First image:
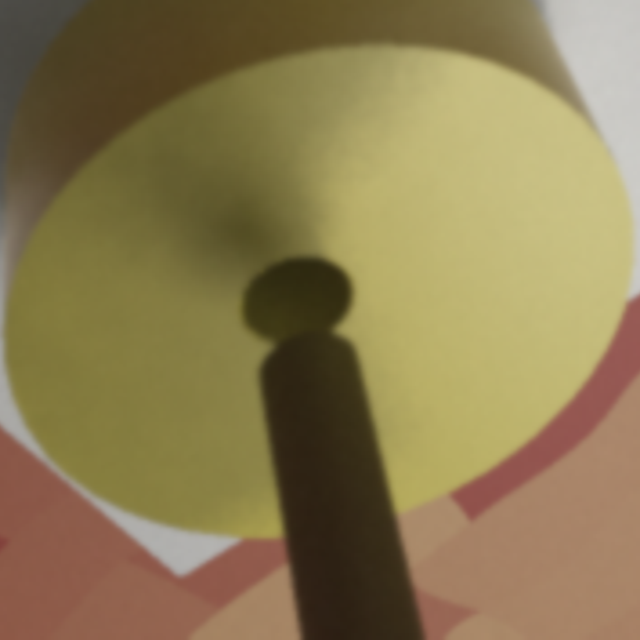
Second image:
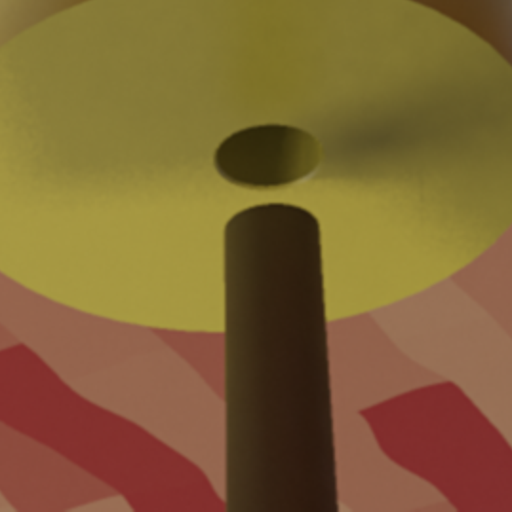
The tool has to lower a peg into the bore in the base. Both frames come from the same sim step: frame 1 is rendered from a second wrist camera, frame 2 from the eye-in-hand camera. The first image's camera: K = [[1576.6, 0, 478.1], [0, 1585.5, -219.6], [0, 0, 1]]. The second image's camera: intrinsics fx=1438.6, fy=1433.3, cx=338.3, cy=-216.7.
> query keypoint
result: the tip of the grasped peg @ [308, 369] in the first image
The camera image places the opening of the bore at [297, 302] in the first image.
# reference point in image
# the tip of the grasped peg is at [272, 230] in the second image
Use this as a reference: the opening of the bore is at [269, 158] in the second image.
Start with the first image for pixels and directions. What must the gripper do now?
It's lined up and straight, so push it straight in.
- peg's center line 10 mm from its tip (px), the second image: [276, 364]
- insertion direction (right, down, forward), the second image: [-0.06, -0.65, 0.76]
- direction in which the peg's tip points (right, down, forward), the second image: [-0.07, -0.65, 0.76]
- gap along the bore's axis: 6.2 mm
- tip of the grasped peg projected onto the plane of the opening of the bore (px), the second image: [269, 157]
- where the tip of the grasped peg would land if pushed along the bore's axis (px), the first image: [295, 302]

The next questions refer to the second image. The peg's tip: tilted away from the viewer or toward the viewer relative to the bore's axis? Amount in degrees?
0 degrees
